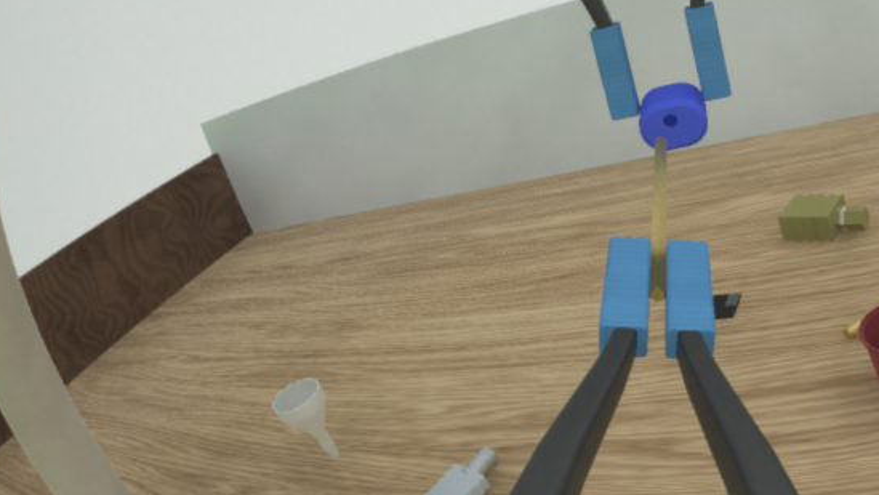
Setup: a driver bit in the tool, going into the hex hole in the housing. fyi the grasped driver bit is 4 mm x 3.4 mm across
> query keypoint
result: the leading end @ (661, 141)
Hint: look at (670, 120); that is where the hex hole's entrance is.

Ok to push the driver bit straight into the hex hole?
Not yet. Turn the driver bit 17° anticlockwise, as seen from its tail end. Move the driver bit 2.8 mm to the right and 3.4 mm toward the viewer. Then slide it straight in.

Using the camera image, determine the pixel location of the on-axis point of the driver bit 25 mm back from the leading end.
(659, 181)

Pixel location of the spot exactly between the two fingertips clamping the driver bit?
(658, 253)

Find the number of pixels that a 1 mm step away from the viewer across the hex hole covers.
2.9

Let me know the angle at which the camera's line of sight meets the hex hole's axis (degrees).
24

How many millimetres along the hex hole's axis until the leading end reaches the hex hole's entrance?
8.1 mm

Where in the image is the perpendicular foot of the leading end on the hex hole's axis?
(670, 131)

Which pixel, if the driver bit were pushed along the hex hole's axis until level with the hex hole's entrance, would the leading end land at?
(661, 130)

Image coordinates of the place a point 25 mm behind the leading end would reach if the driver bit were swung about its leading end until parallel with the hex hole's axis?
(659, 181)
